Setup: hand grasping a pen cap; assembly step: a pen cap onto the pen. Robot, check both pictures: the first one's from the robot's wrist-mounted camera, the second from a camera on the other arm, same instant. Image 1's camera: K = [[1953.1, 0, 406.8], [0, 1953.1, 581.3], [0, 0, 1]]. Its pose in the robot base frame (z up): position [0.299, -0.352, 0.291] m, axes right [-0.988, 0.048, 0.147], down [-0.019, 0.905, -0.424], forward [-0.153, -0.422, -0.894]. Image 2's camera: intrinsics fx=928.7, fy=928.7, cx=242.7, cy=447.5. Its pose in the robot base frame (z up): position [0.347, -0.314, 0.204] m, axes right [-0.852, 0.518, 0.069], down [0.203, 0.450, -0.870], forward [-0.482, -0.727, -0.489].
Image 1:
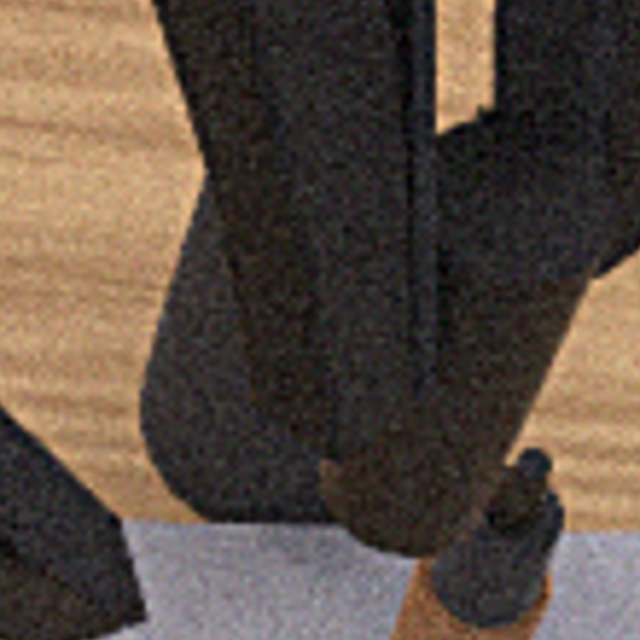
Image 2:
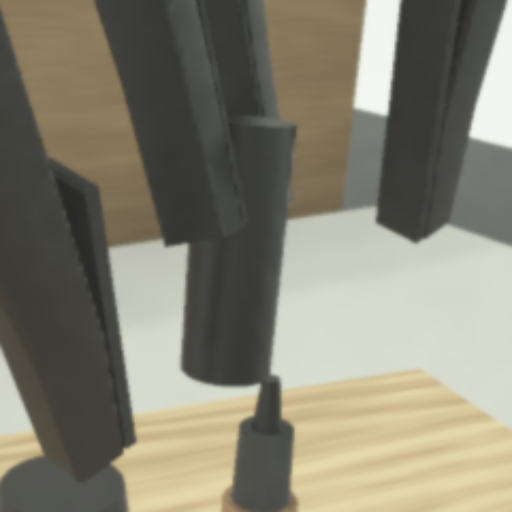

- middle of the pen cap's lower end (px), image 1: (402, 485)
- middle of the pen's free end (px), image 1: (534, 463)
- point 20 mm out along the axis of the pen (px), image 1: (582, 351)
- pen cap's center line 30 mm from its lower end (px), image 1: (482, 281)
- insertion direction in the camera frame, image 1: [-0.15, 0.42, 0.89]
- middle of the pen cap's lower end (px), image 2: (225, 371)
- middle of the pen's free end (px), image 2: (271, 378)
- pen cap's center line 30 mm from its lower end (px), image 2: (241, 186)
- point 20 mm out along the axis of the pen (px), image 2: (281, 272)
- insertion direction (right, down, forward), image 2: [-0.07, 0.87, 0.49]
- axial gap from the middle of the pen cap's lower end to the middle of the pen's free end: 6.5 mm
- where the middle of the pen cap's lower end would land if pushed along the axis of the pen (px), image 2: (223, 406)
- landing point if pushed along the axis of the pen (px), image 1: (392, 518)
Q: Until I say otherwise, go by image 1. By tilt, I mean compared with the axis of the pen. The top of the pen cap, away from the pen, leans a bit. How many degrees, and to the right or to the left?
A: 2° to the right
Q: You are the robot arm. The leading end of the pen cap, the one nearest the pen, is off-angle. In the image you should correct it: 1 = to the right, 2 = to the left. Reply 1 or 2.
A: 1
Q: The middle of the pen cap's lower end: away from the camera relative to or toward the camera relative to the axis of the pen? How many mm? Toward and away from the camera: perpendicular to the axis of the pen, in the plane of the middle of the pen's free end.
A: toward, 10.8 mm
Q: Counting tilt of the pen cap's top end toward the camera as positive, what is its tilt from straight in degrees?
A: -4°
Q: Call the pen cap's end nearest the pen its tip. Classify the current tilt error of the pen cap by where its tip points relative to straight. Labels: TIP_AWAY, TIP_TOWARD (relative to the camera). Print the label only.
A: TIP_TOWARD
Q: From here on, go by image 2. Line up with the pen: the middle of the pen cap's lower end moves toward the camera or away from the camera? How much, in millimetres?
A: away, 12.8 mm
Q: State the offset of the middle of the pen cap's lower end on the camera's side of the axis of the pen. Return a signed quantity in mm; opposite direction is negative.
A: 12.8
